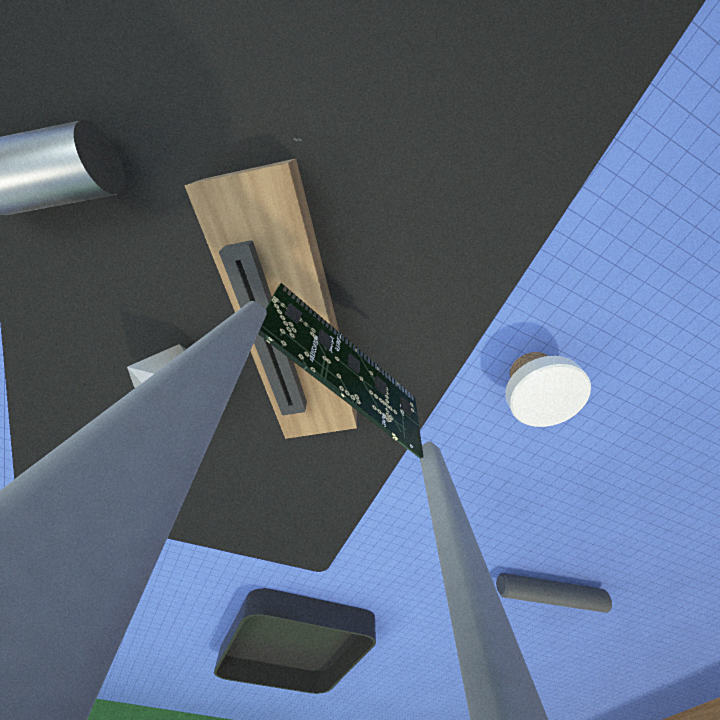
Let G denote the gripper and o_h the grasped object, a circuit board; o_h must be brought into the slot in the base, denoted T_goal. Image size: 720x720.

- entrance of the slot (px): (267, 341)
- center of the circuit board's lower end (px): (352, 345)
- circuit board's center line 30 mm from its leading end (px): (348, 394)
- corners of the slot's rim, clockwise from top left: (236, 263), (241, 262), (292, 403), (288, 404)
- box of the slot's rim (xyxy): [236, 262, 292, 404]
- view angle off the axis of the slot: 32 deg
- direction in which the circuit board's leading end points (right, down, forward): [0.03, -0.55, 0.83]
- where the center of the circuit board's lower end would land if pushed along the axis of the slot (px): (353, 327)
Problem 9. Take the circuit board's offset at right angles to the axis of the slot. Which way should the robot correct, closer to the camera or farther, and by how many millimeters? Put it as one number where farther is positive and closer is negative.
+16 mm
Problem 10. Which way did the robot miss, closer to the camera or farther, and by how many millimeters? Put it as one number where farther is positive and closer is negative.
-16 mm
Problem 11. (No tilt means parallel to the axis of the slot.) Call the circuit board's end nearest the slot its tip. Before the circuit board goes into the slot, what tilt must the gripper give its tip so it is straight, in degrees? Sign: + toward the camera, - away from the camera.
-2°
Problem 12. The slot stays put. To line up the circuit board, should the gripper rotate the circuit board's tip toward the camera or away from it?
Rotate the tip 2° away from the camera.
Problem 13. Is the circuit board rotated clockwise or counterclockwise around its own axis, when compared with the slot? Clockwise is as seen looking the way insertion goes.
counterclockwise
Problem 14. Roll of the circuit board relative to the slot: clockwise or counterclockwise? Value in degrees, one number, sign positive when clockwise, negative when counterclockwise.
-34
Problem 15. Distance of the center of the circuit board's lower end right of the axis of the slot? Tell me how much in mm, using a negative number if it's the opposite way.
34
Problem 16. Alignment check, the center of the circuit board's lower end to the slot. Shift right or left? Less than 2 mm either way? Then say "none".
left
